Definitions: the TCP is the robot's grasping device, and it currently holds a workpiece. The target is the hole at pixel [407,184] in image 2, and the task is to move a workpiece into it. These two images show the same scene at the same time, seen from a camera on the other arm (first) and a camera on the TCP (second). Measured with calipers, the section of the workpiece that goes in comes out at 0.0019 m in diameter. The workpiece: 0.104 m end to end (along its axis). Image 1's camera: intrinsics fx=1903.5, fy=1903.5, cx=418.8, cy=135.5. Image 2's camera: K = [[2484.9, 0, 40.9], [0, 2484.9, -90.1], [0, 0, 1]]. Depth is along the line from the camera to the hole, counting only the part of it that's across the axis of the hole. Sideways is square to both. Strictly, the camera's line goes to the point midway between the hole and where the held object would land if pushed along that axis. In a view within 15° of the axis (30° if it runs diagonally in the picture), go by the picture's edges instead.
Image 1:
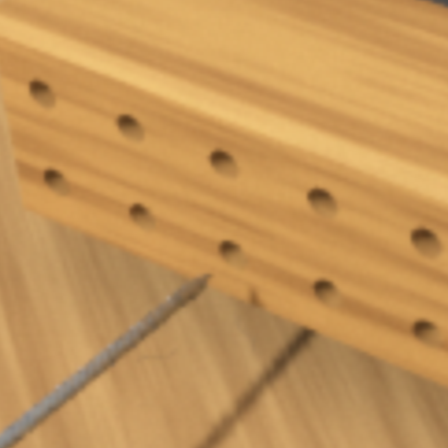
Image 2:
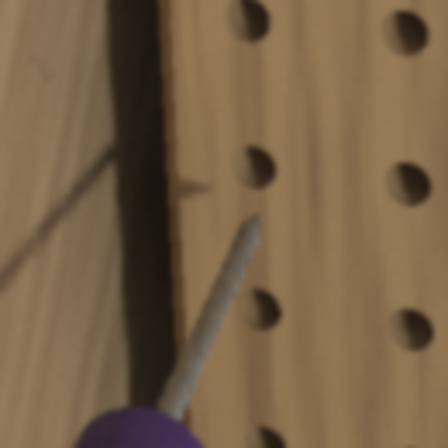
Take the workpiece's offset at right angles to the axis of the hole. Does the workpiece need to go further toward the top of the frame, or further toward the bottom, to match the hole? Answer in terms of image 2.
Further toward the top

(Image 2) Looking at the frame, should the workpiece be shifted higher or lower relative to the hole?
Higher

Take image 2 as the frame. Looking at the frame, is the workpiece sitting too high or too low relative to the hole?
Too low

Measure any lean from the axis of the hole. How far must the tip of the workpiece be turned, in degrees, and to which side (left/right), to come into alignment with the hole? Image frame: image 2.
7.2 degrees, right

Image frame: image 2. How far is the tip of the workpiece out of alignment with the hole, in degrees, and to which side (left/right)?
7.2 degrees, left

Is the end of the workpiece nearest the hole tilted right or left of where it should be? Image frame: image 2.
left

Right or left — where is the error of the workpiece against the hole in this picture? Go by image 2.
Left
